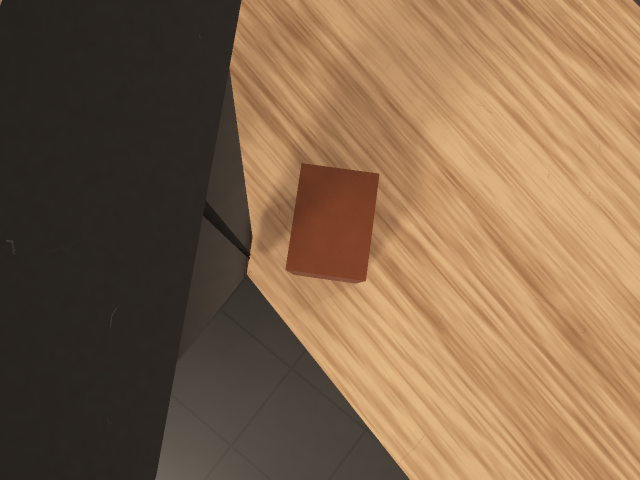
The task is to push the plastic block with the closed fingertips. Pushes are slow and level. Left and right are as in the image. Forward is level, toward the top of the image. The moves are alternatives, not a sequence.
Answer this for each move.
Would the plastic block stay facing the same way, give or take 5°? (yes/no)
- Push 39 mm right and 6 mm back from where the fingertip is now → no
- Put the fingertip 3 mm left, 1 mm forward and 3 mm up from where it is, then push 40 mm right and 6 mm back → no
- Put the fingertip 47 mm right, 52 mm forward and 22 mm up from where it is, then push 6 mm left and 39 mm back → yes
